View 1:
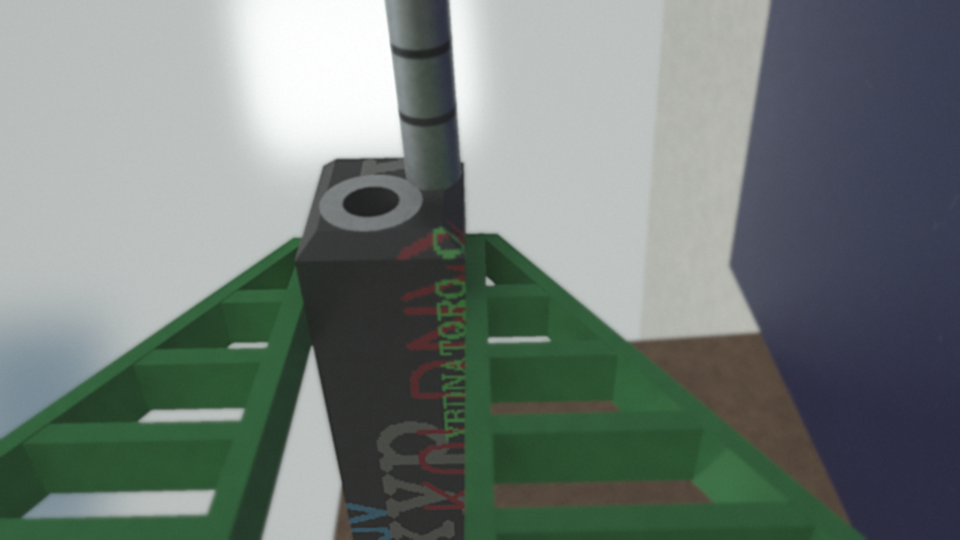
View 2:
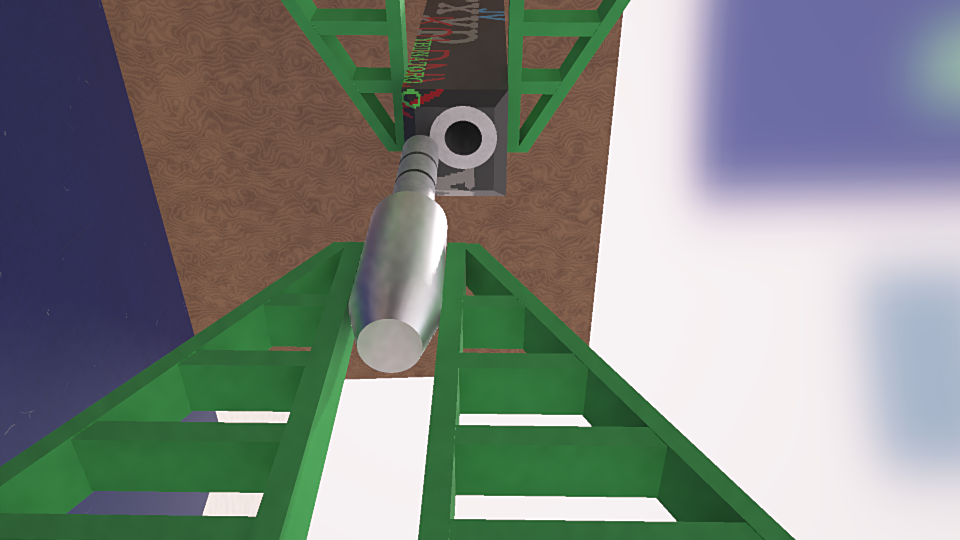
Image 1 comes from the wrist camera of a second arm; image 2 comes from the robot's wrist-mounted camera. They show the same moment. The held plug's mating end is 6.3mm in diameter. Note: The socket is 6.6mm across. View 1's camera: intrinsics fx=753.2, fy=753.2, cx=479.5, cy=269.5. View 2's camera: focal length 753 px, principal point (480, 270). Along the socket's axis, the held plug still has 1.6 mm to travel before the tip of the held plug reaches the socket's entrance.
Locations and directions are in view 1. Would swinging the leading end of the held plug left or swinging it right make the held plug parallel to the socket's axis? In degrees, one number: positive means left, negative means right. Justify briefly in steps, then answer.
Leading end at (434, 180)
10 mm back along its center line: (427, 102)
If it were straight, that would be at (429, 99)
The difference has a component of 3.2 px left
At about 9.43 px/mm, that's 3.2 / 9.43 = 0.3 mm
Its rear end leans asin(0.3 / 10) = 2° that way, so its leading end points right
Final answer: 2

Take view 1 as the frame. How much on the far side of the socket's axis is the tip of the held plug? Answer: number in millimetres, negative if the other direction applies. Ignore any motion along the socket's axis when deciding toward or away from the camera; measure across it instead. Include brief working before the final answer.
View 1: leading end at (434, 180), socket at (371, 201)
View 2: leading end at (421, 150), socket at (463, 138)
Let g be the gap along the axis, d the offset away from view 1's camera, and s the offset to the right in view 1
s ≈ 7.4 mm
In view 1 it looks 1.6 mm out along the axis: 0.84 g + 0.53 d - 0.03 s = 1.6
In view 2 it looks 2.7 mm out along the axis: 0.4 g + 0.9 d + 0.18 s = 2.7
Solving: g = 1.7 mm, d = 0.8 mm
Final answer: 0.8

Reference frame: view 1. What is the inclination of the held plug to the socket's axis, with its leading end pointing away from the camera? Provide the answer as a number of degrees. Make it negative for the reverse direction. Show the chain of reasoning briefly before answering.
If it were straight, the held plug would be seen about 59° from end-on
It's seen about 55° from end-on
Its rear end leans 59 - 55 = 4° towards the camera, so its leading end points away from the camera
Final answer: 4
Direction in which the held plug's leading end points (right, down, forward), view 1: [0.04, 0.74, 0.67]
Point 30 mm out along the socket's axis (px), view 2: (456, 223)
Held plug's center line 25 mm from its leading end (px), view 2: (411, 211)
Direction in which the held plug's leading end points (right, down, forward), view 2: [-0.01, -0.49, 0.87]
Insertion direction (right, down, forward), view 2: [0.01, -0.55, 0.84]
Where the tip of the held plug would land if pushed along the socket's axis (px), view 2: (421, 146)
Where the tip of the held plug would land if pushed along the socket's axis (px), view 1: (435, 192)

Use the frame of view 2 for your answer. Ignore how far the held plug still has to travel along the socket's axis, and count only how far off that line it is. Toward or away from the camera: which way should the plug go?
Toward the camera

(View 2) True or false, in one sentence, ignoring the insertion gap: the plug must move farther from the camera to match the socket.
False, it must not move farther from the camera.
